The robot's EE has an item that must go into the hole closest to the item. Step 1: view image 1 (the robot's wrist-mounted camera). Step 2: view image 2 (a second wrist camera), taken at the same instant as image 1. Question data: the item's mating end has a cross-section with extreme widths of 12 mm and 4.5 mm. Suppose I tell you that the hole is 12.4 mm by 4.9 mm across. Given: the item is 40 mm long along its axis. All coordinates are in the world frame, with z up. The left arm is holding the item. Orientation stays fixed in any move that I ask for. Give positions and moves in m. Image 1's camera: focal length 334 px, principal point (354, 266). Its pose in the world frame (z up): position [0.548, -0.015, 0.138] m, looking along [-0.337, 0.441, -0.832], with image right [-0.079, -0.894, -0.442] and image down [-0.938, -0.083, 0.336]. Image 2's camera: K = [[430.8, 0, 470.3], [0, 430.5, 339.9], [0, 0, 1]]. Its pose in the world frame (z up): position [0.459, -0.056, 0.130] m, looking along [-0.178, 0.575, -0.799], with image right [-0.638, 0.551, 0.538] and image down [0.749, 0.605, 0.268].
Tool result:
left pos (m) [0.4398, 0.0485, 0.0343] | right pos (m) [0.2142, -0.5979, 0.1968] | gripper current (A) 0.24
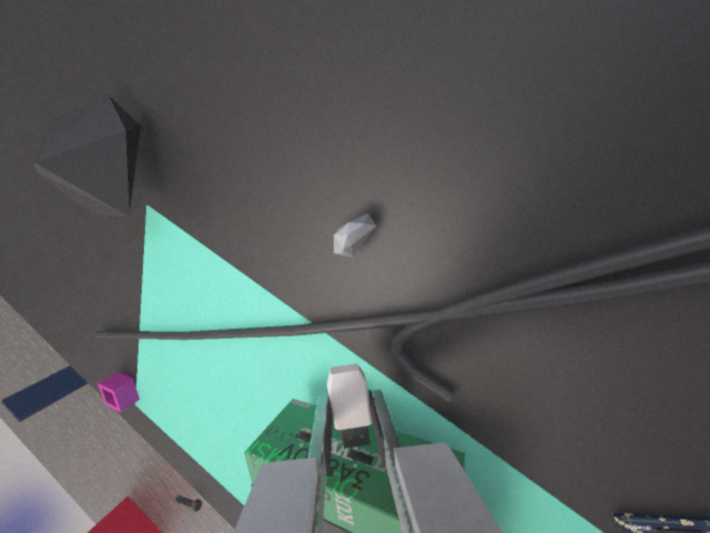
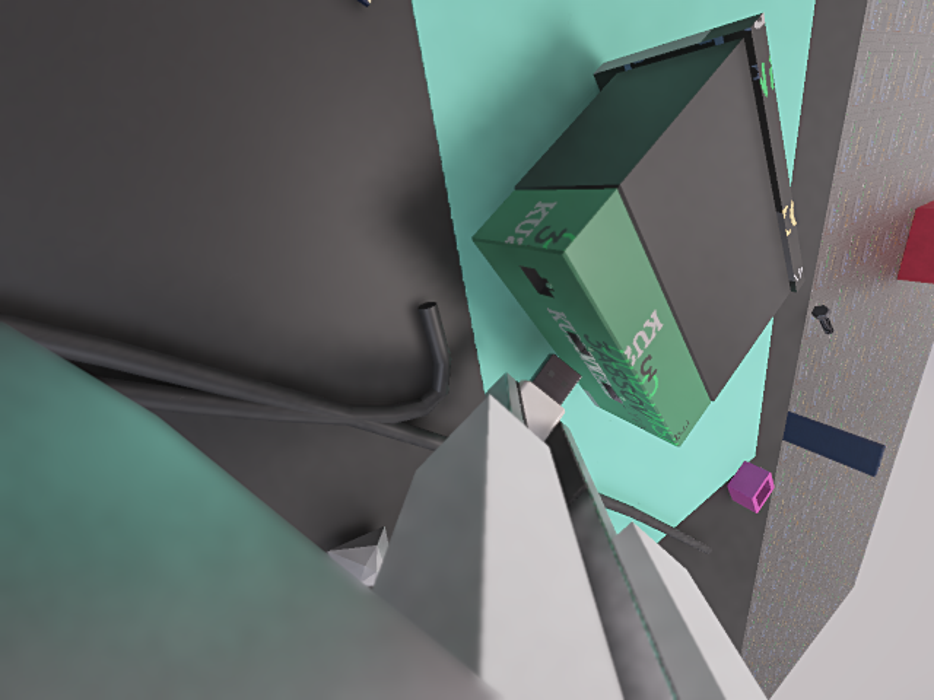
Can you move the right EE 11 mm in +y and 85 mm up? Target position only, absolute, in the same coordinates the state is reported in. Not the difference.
[0.2142, -0.5869, 0.2818]
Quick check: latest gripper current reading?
0.24 A
